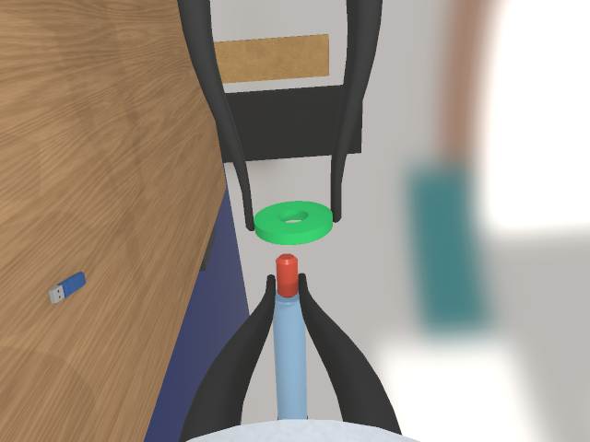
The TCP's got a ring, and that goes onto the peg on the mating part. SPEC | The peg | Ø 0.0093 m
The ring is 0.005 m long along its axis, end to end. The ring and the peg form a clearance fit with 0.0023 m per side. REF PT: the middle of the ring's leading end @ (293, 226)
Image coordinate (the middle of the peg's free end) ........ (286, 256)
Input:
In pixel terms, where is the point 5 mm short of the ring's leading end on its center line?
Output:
(292, 216)

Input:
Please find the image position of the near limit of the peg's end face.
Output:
(286, 259)

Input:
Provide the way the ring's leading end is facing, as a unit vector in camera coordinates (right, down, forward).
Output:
[0.07, 0.90, 0.43]

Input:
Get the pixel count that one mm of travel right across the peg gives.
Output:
2.4

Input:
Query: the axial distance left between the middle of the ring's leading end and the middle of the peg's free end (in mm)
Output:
7.6

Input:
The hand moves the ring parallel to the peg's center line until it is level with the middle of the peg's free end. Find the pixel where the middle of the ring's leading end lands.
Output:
(294, 241)

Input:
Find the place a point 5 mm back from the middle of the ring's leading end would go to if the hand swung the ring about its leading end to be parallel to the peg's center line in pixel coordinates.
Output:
(293, 216)

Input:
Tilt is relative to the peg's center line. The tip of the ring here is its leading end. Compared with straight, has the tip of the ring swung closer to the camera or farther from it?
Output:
farther

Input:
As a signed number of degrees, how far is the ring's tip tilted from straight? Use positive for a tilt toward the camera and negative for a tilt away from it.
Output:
-6°

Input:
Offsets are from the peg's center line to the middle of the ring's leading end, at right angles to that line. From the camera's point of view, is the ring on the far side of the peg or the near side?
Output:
The far side

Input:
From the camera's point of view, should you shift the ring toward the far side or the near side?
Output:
The near side

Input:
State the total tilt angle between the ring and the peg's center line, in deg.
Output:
7
